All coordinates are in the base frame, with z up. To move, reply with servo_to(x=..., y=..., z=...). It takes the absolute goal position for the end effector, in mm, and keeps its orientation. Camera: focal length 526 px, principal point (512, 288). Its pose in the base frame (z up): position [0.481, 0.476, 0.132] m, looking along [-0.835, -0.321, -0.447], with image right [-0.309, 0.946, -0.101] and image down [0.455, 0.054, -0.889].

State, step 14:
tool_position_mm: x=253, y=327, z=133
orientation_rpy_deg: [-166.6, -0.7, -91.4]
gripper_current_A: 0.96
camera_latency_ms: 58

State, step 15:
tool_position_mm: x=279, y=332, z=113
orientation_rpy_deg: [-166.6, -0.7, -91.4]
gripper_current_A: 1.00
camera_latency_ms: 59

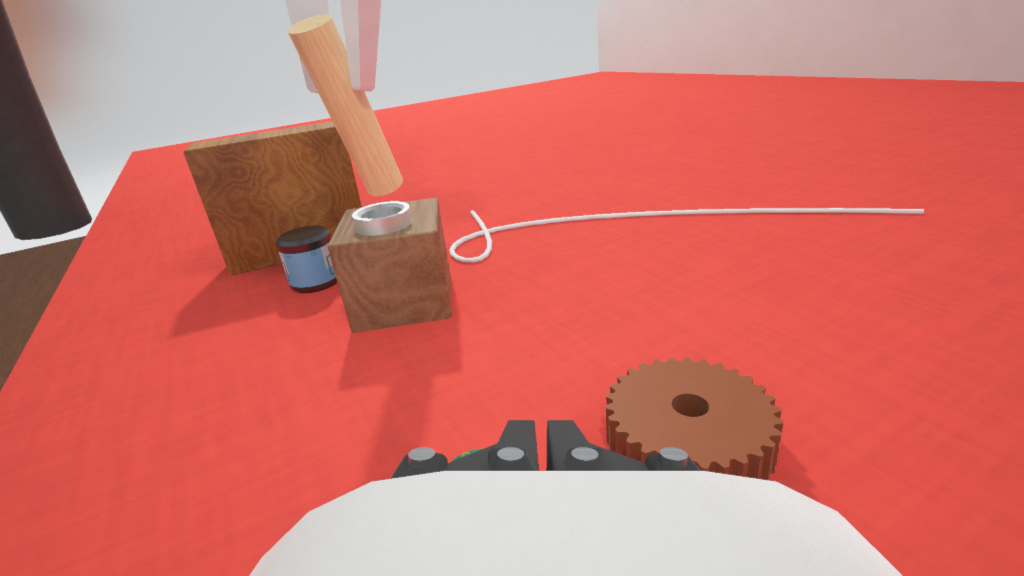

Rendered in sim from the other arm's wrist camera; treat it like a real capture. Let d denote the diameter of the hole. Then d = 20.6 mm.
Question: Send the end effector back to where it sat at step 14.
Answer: servo_to(x=253, y=327, z=133)

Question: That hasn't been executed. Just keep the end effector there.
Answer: servo_to(x=279, y=332, z=113)

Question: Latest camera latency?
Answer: 59 ms
